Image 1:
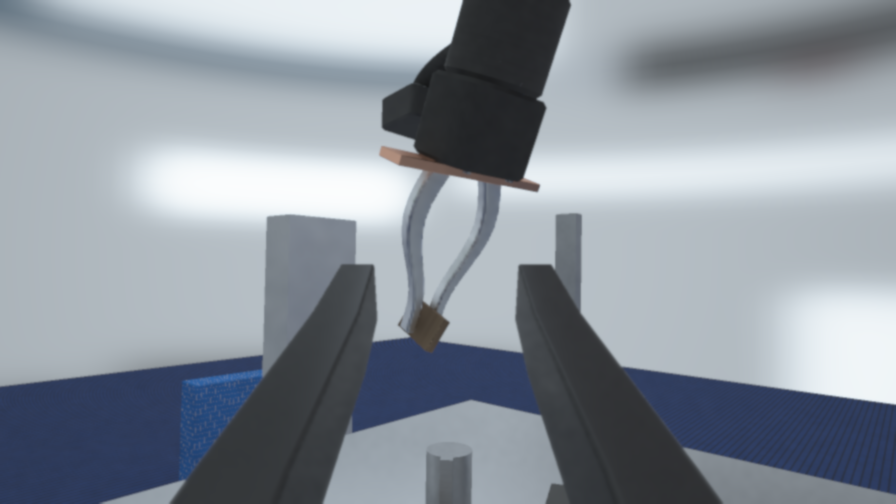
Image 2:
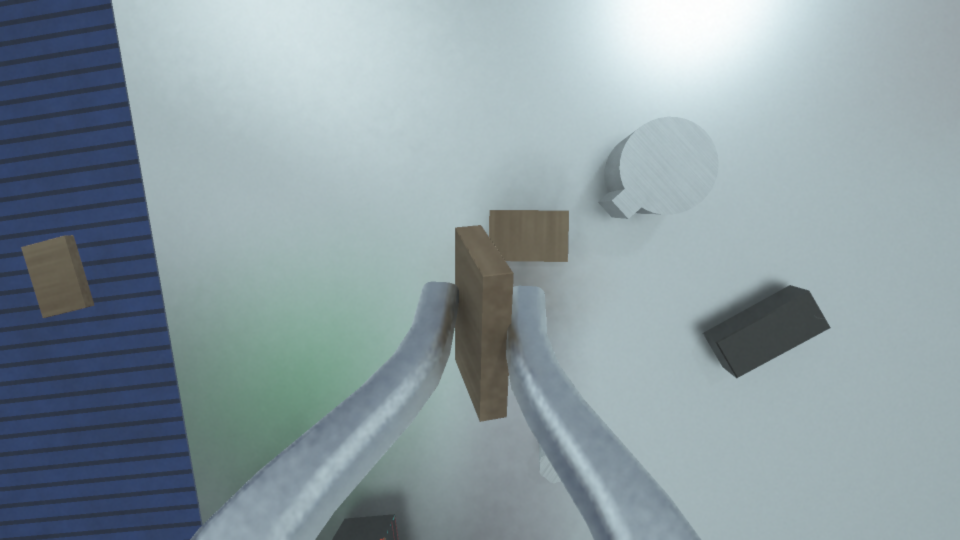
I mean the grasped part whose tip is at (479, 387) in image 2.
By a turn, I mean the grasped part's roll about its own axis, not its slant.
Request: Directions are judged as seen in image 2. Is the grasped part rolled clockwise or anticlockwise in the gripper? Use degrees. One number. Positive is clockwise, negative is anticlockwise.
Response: -18.9

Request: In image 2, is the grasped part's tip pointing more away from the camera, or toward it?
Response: Away

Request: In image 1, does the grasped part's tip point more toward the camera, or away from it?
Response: Toward
